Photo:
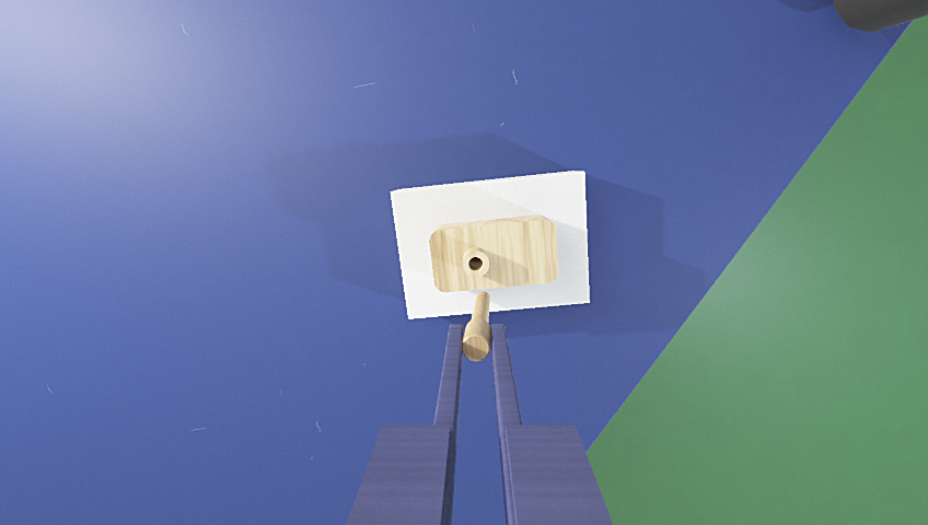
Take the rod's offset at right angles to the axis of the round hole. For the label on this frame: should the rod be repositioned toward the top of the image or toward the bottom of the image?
Top
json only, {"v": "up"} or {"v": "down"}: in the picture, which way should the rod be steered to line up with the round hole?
{"v": "up"}
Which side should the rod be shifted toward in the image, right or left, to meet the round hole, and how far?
Left, 3.8 mm
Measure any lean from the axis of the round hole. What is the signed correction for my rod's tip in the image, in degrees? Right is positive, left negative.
-3°
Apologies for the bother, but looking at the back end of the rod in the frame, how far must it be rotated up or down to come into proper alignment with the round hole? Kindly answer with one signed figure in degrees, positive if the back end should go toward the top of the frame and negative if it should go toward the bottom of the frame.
-2°
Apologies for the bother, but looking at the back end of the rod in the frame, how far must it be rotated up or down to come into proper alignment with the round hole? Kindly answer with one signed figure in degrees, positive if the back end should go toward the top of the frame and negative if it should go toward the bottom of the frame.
-2°
